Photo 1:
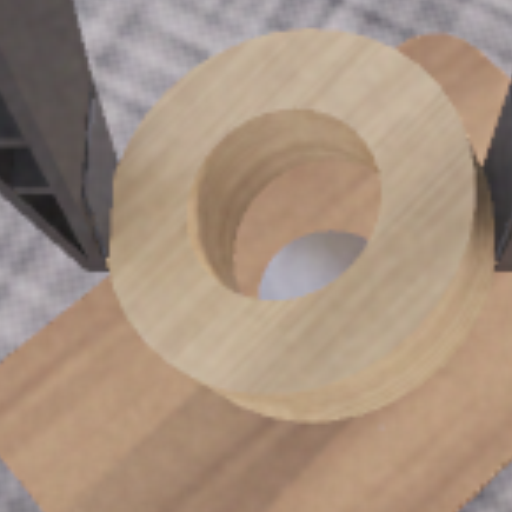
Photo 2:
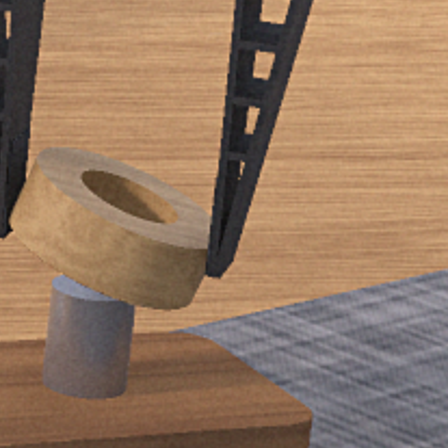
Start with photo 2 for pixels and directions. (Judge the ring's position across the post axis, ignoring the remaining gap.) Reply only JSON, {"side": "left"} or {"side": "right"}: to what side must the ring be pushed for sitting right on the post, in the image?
{"side": "left"}
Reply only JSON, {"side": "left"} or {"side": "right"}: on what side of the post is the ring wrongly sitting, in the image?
{"side": "right"}
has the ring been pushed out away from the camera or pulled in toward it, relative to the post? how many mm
pulled in toward the camera, 4.4 mm
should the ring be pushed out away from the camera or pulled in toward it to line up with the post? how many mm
pushed out away from the camera, 4.4 mm
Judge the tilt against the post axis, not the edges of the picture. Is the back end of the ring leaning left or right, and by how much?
Right, 18°
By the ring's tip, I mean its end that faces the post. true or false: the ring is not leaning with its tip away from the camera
false
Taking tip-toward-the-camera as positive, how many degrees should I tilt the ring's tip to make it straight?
2 degrees
